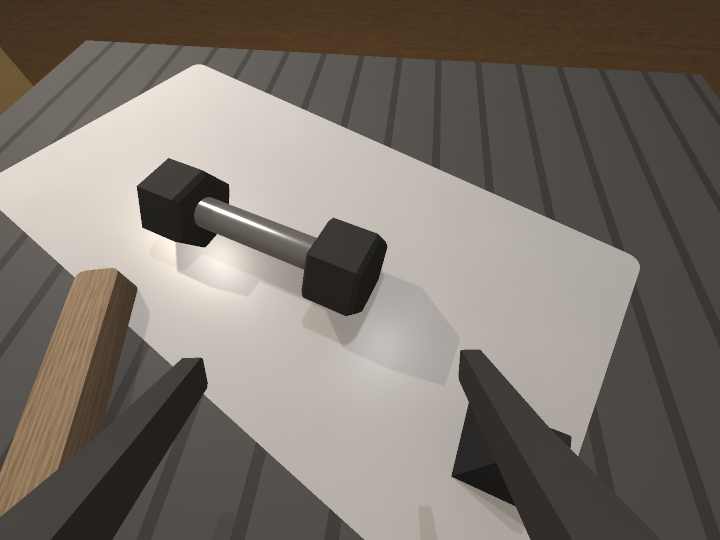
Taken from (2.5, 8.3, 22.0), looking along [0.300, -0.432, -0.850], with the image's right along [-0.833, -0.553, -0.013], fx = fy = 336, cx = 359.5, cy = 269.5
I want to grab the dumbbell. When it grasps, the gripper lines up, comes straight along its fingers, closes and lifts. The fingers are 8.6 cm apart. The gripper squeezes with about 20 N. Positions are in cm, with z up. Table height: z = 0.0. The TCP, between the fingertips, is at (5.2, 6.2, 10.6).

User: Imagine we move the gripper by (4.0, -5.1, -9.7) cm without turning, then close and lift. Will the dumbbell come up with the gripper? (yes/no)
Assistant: no

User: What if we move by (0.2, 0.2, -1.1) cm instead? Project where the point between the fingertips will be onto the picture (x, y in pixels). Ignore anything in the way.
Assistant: (327, 375)

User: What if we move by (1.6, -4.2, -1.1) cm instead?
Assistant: (362, 273)

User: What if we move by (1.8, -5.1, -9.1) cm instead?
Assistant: (368, 325)

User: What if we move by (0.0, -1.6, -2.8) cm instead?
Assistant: (359, 354)
